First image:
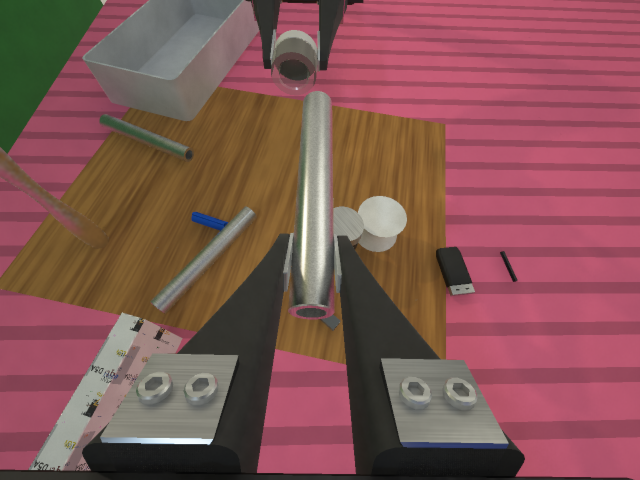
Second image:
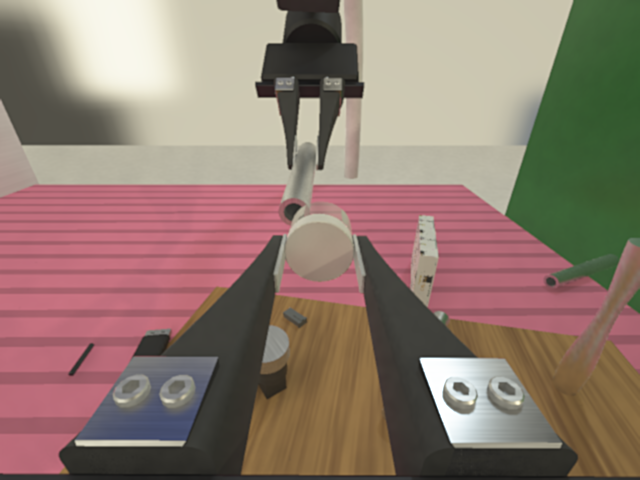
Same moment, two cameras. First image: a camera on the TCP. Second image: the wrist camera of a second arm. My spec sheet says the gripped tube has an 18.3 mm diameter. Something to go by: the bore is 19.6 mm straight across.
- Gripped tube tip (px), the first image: [317, 104]
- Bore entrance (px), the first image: [293, 75]
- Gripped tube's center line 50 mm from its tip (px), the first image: [315, 162]
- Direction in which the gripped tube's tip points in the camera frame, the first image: [0.01, -0.85, 0.52]
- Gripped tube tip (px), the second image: [294, 212]
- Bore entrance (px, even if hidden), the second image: [321, 229]
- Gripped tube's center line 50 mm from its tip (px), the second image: [300, 182]
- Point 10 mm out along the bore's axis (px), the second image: [321, 222]
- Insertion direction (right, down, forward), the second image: [-0.04, 0.45, -0.89]
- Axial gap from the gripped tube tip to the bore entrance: 2.6 cm
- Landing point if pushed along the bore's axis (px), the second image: [288, 231]
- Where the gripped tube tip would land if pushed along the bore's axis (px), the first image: [319, 78]

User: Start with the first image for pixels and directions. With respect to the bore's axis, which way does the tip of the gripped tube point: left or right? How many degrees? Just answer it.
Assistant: Left, 0.7°

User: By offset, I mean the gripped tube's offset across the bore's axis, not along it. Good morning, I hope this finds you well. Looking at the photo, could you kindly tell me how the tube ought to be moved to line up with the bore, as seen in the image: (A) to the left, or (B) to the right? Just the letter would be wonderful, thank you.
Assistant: A

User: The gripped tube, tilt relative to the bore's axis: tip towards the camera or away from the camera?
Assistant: Away

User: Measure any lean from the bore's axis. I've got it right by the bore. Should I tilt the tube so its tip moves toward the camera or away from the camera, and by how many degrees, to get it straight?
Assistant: Tip toward the camera, 4.8°

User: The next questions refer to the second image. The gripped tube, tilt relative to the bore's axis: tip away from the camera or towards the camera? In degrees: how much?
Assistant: Away, 4.4°
